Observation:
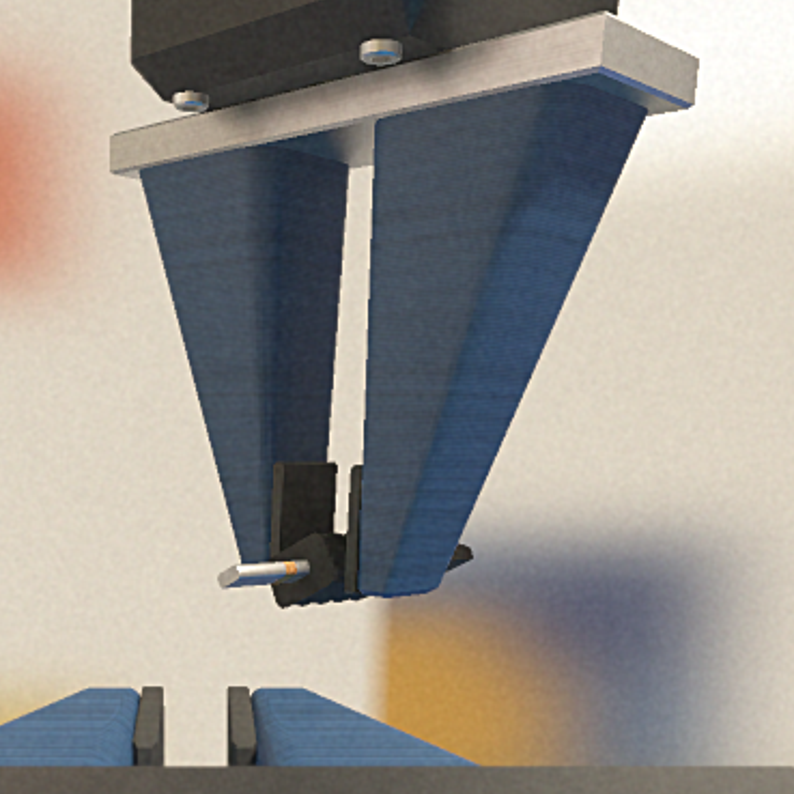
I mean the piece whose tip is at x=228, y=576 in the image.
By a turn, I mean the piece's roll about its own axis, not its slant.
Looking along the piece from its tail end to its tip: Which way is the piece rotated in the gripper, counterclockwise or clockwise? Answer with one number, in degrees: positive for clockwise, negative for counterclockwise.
27

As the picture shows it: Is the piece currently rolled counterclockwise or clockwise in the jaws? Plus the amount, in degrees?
27° counterclockwise
